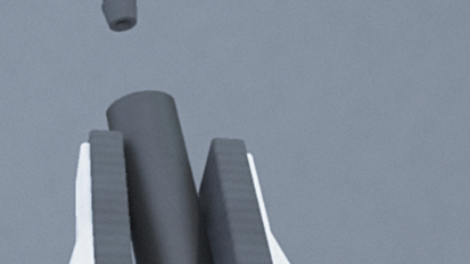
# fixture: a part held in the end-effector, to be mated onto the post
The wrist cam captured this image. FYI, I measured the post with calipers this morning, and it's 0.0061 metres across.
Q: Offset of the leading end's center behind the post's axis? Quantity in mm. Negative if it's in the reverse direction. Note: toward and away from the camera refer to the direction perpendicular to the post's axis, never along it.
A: 3.9
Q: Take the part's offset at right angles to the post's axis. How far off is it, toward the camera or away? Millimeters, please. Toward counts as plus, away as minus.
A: -3.9 mm
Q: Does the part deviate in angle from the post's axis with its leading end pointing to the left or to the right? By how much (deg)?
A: Left, 1°
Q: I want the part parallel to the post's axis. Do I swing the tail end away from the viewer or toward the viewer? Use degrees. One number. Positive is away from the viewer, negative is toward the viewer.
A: 3
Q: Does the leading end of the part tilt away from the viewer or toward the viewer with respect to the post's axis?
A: Away
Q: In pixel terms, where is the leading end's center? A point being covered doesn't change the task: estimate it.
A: [139, 107]
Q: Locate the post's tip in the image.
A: [123, 24]
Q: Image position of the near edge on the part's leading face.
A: [136, 91]
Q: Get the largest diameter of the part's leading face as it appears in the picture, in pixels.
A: 70 px
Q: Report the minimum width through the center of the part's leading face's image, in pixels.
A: 32 px
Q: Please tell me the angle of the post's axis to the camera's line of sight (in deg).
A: 60°
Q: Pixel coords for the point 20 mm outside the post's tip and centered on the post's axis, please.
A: [145, 132]
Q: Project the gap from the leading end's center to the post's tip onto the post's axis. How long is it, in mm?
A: 13.8 mm
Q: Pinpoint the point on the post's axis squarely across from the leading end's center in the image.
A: [138, 97]
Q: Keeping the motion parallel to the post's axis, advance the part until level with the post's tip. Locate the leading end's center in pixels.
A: [125, 35]
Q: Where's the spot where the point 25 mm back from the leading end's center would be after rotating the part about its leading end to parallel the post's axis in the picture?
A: [170, 253]
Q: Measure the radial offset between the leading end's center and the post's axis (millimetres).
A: 3.9 mm
